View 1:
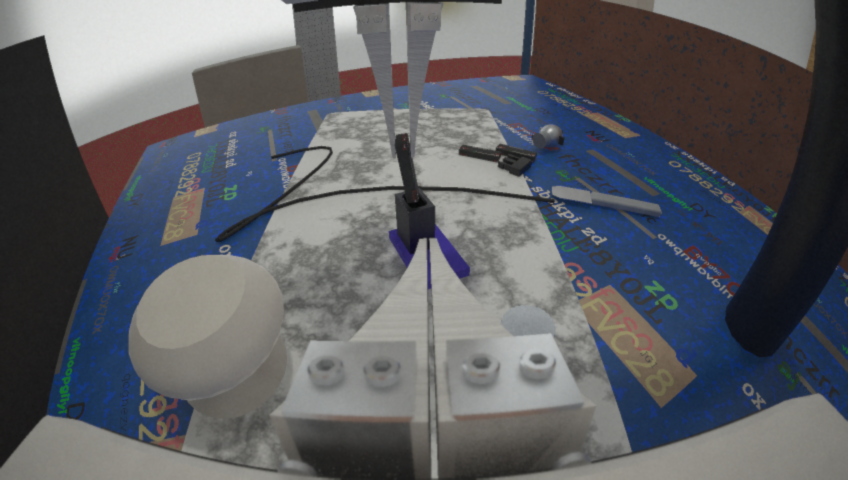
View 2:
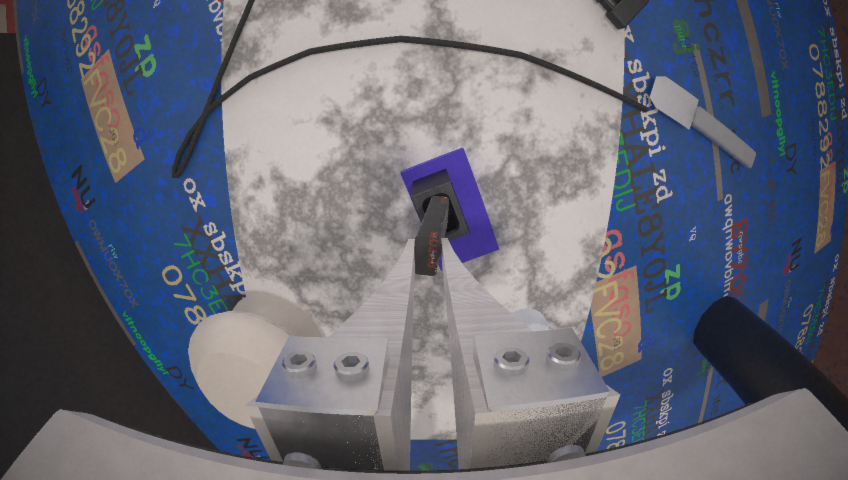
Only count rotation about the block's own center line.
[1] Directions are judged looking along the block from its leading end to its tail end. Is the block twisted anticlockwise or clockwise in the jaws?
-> anticlockwise

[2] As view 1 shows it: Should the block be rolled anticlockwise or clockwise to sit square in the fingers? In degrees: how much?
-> anticlockwise, 5°

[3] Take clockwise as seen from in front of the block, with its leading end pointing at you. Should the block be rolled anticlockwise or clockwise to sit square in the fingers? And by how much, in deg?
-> clockwise, 5°
